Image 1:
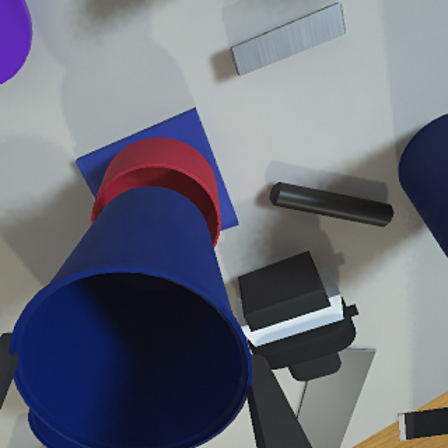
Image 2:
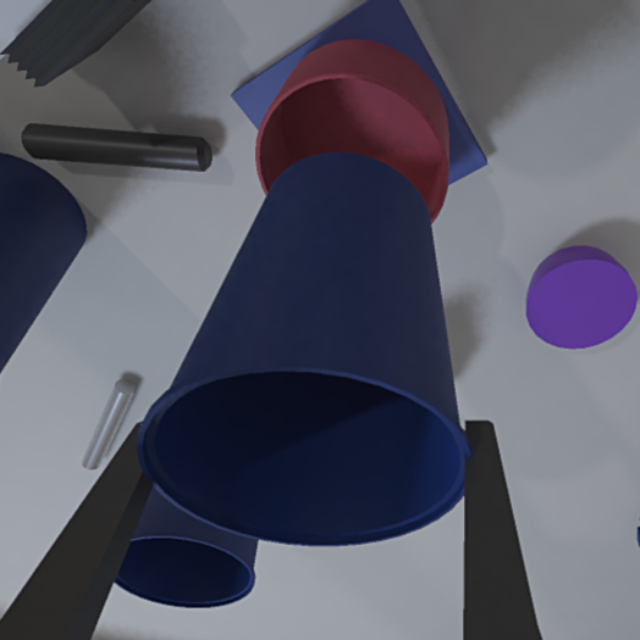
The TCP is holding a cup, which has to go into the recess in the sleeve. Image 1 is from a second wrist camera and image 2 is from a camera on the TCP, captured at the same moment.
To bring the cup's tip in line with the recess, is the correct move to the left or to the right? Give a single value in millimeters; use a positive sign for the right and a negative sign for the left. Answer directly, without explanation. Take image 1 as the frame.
0.9
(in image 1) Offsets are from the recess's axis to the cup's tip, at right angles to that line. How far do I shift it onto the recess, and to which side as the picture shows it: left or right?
0.9 mm to the right
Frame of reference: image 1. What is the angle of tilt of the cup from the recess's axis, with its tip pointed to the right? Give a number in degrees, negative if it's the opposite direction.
1
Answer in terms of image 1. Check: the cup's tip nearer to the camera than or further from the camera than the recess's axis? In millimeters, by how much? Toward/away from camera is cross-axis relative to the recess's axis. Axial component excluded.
Nearer, 5.7 mm
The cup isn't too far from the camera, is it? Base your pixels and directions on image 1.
No, it isn't.
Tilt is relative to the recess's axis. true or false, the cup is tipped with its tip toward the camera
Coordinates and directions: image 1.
false
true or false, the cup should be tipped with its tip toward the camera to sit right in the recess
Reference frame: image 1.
true
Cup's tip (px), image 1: (151, 242)
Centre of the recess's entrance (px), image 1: (155, 226)
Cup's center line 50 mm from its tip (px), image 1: (140, 305)
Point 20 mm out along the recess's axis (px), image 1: (152, 248)
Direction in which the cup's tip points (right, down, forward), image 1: [0.09, -0.49, 0.87]
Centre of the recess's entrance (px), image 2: (353, 174)
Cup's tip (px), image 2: (349, 229)
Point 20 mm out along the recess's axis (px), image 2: (345, 204)
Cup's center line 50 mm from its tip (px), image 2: (331, 351)
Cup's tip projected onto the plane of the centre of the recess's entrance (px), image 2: (358, 191)
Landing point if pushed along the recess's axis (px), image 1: (154, 215)
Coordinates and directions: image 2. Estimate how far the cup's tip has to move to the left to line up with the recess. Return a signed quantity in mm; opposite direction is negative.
2.7
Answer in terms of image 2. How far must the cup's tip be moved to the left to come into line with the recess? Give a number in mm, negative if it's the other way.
2.7
